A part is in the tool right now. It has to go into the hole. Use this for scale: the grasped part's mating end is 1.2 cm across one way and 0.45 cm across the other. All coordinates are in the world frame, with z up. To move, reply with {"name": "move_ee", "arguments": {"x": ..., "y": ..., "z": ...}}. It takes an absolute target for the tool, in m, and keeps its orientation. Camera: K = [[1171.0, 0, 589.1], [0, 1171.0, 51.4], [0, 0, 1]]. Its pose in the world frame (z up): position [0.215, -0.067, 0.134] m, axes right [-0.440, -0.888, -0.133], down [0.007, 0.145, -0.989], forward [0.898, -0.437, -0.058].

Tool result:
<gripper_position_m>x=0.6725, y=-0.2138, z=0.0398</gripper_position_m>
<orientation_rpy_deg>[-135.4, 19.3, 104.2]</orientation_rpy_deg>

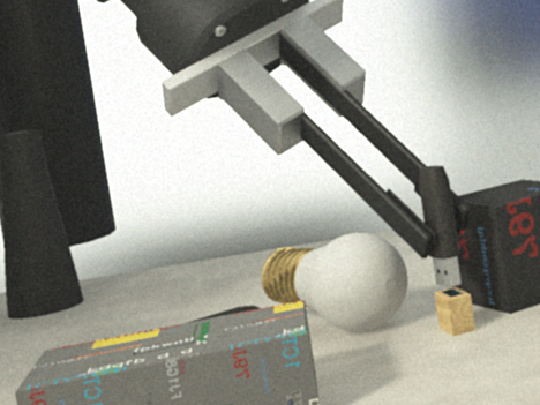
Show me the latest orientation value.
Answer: [-135.4, 19.3, 104.2]
